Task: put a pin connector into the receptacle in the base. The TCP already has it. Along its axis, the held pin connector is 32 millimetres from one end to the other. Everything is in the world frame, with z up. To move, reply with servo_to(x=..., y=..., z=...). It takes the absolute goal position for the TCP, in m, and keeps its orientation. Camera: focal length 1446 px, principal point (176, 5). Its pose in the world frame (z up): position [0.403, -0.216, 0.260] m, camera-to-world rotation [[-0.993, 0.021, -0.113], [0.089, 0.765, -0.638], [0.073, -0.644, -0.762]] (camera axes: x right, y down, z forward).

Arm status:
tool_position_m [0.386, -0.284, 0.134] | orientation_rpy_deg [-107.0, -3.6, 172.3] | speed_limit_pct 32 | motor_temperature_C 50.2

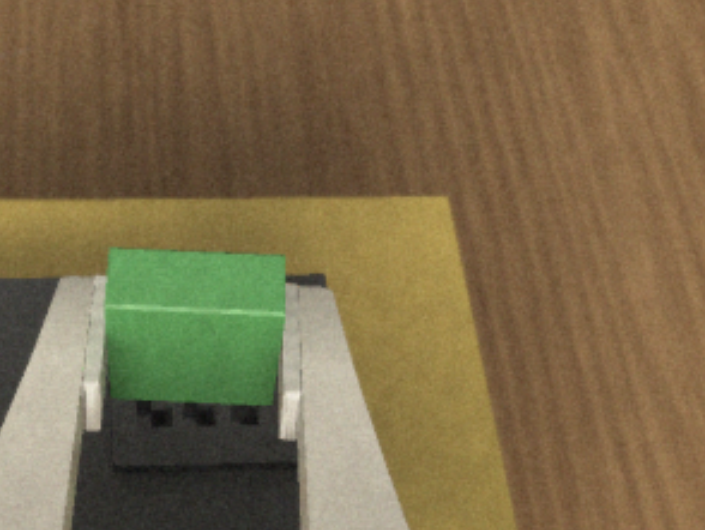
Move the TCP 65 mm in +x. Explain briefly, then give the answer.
Now at [0.386, -0.284, 0.134]
Move by [0.065, 0.000, 0.000]
x: 0.386 + 0.065 = 0.451
y: -0.284 + 0.000 = -0.284
z: 0.134 + 0.000 = 0.134
So: servo_to(x=0.451, y=-0.284, z=0.134)

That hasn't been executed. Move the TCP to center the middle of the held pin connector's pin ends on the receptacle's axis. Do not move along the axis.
servo_to(x=0.383, y=-0.287, z=0.134)
